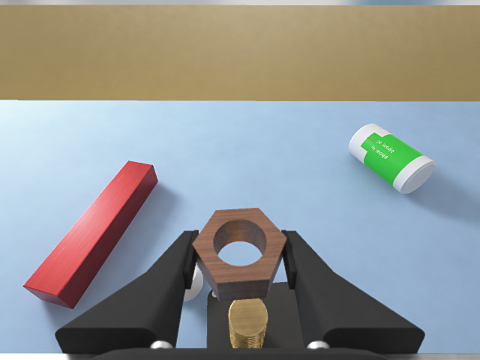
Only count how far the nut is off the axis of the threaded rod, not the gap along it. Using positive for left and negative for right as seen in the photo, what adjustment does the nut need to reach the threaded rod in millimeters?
-4 mm
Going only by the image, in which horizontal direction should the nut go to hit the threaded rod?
Rightward
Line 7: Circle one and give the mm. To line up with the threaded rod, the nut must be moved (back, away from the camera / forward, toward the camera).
Forward, toward the camera, 11 mm
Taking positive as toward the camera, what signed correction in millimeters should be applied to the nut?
+11 mm
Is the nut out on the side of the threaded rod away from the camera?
Yes
